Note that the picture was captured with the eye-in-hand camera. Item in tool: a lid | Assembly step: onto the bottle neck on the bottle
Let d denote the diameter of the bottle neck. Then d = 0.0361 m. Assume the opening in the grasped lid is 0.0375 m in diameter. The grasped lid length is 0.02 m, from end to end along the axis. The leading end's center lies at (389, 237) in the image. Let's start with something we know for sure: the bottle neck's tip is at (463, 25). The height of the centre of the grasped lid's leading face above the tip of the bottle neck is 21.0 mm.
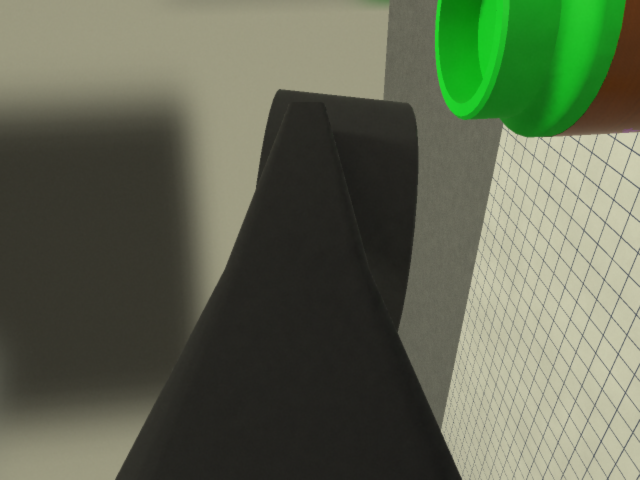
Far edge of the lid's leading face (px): (377, 217)
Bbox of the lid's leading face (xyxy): [370, 103, 418, 370]
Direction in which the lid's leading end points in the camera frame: [0.99, 0.11, 0.00]
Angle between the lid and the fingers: 95°
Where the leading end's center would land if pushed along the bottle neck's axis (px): (515, 228)

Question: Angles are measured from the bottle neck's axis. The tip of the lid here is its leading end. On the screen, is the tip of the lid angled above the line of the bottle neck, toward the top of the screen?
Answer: No

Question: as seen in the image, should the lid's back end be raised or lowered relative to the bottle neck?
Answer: it should be lowered.

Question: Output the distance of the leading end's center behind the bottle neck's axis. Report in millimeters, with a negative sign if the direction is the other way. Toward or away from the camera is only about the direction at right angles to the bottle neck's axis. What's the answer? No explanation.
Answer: -24.2

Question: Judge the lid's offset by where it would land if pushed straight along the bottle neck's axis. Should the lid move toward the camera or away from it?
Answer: away

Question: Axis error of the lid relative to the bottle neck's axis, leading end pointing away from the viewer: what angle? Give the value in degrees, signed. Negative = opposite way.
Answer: -7

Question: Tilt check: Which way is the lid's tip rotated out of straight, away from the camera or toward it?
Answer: The tip is rotated 7° toward the camera.
